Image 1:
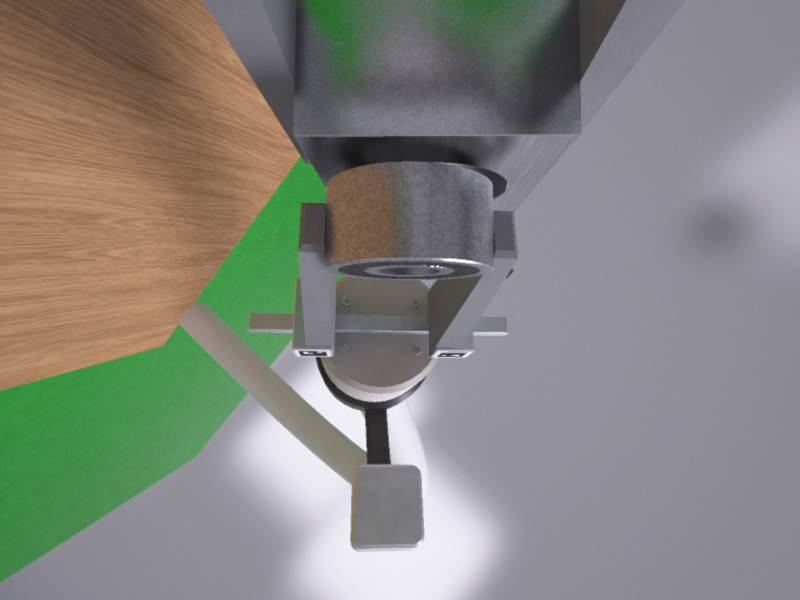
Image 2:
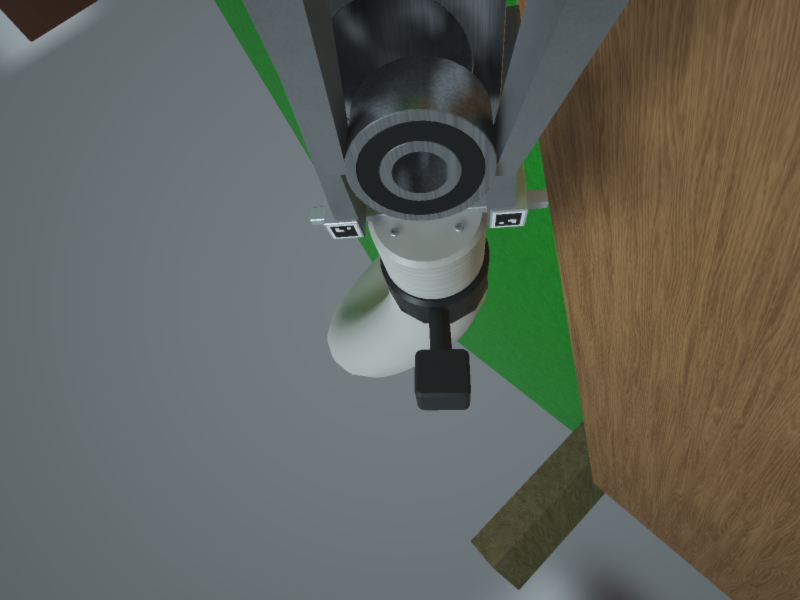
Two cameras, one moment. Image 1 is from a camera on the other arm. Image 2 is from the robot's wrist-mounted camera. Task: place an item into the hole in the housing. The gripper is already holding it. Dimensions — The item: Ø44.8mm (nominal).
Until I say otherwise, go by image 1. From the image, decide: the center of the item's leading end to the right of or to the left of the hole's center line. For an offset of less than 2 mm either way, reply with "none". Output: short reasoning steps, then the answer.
Leading end at (409,191), hole at (430,190)
Gap along the axis ≈ 4.8 mm
Pushed straight in, it lands at (409,174)
Its miss has a component of 20.7 px left
Scale that way ≈ 3.46 px/mm
Offset = 20.7 / 3.46 = 6.0 mm
=> Left

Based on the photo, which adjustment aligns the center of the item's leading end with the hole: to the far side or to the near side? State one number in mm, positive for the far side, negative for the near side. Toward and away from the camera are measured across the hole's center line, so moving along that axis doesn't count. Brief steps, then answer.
Image 1: leading end at (409,191), hole at (430,190)
Image 2: leading end at (420,122), hole at (394,73)
Let g be the gap along the axis, d the offset away from image 1's camera, and s the offset to the right in image 1
s ≈ -6.0 mm
In image 1 it looks 0.3 mm out along the axis: 0.96 g + 0.29 d + 0.01 s = 0.3
In image 2 it looks 13.5 mm out along the axis: 0.58 g - 0.8 d + 0.16 s = 13.5
Solving: g = 4.8 mm, d = -14.6 mm
=> 14.6

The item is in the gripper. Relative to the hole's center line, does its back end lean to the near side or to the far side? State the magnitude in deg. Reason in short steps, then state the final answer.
If it were straight, the item would be seen about 73° from end-on
It's seen about 73° from end-on
Its back end leans 73 - 73 = 0°
=> 0°

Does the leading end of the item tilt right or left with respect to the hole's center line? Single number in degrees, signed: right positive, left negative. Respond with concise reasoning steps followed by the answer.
Leading end at (409,191)
20 mm back along its center line: (408,264)
If it were straight, that would be at (408,264)
The difference has a component of 0.3 px right
At about 3.7 px/mm, that's 0.3 / 3.7 = 0.1 mm
Its back end leans asin(0.1 / 20) = 0° that way
=> 0
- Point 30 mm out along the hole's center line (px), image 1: (429,288)
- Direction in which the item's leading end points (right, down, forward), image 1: [0.01, -1.00, 0.06]
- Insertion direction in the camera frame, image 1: [0.01, -1.00, 0.06]
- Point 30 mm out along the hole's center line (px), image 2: (392,145)
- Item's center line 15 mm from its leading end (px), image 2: (420,156)
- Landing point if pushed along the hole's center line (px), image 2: (420,111)

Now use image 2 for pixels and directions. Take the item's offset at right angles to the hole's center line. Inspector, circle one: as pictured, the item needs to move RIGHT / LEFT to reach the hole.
Left

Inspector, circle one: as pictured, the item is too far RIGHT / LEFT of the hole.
Right
